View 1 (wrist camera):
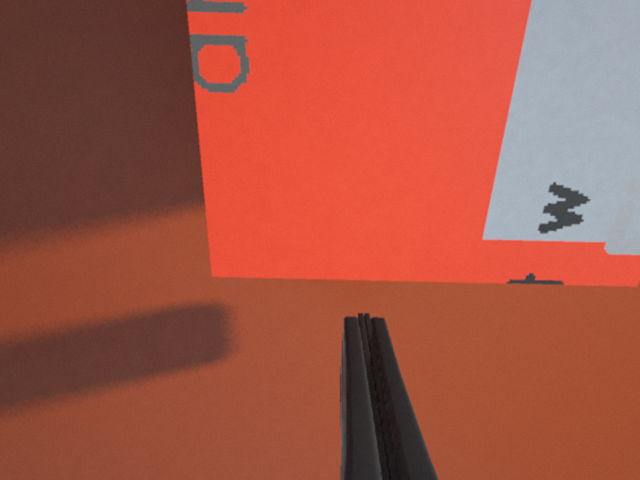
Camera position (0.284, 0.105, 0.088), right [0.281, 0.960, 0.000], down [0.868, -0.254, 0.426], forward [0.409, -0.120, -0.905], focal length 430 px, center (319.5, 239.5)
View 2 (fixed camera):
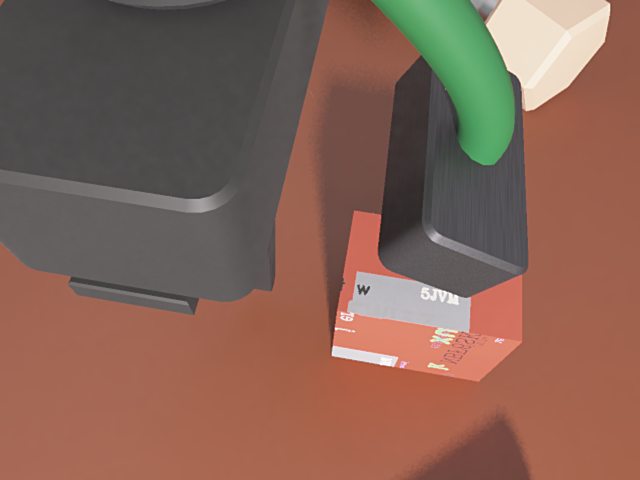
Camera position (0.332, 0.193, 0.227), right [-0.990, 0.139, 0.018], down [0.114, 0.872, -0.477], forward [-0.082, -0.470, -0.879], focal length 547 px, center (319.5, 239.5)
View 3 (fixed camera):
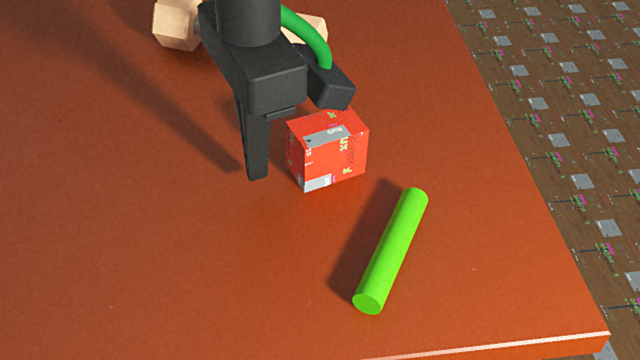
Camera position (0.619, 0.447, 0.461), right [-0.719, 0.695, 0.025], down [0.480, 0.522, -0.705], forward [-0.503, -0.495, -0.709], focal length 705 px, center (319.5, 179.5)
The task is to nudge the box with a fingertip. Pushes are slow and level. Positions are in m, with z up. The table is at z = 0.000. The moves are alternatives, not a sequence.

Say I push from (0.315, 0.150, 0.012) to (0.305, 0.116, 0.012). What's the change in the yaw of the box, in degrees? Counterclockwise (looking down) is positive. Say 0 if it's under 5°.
-23

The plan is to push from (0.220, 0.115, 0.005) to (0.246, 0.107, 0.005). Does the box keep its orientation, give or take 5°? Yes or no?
No
